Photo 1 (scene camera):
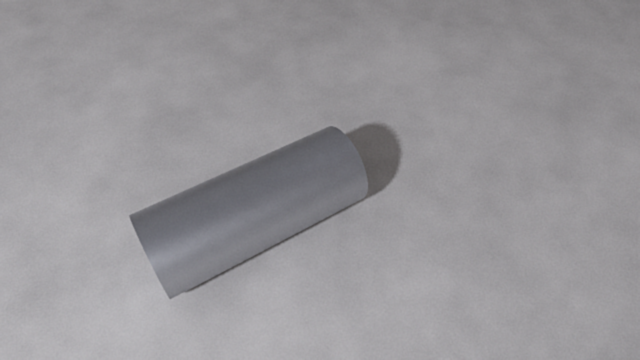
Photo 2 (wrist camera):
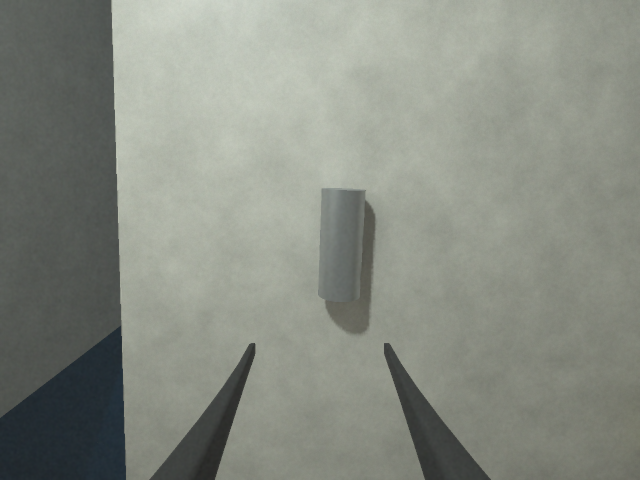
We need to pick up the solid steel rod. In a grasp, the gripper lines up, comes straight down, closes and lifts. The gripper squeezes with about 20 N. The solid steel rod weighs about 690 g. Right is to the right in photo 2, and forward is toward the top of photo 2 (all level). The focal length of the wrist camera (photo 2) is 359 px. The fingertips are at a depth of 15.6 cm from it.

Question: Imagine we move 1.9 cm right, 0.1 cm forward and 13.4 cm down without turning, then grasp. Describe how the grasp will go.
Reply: It slips out of the fingers as they lift.
